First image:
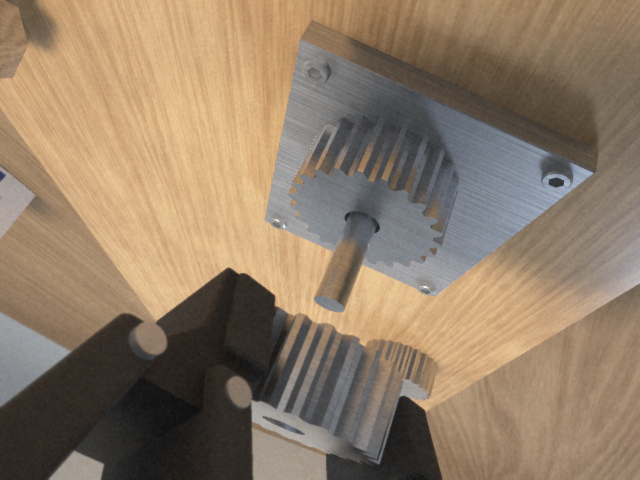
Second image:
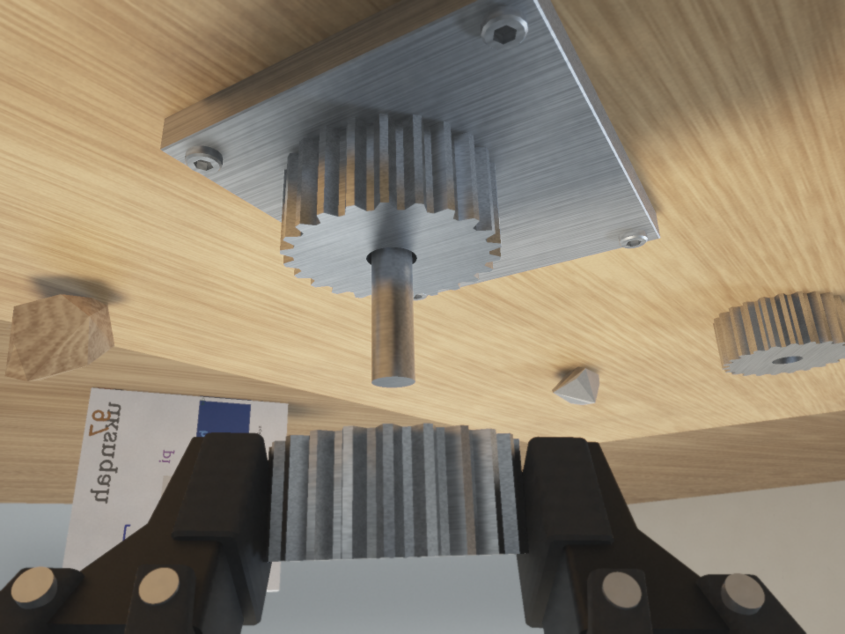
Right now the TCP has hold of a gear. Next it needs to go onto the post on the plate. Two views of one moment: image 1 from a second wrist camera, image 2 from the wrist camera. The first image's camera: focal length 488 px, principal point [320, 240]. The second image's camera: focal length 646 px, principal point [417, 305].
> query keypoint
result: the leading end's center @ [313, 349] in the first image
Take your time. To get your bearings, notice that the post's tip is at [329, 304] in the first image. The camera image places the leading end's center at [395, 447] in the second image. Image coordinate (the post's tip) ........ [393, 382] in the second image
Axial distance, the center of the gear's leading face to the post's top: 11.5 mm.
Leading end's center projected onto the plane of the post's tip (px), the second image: [394, 381]

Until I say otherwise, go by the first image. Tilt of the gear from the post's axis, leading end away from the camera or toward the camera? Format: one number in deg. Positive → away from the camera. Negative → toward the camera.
0
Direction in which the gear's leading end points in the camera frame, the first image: [0.36, -0.82, 0.45]
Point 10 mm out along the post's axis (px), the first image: [313, 342]
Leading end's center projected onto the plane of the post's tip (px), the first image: [331, 304]
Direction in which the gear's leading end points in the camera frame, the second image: [-0.03, -0.93, 0.36]

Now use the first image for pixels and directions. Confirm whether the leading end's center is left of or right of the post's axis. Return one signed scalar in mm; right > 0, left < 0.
+1

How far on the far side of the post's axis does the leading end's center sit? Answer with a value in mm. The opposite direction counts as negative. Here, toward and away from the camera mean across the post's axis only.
0
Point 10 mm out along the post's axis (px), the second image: [394, 439]
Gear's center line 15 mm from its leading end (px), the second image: [396, 541]
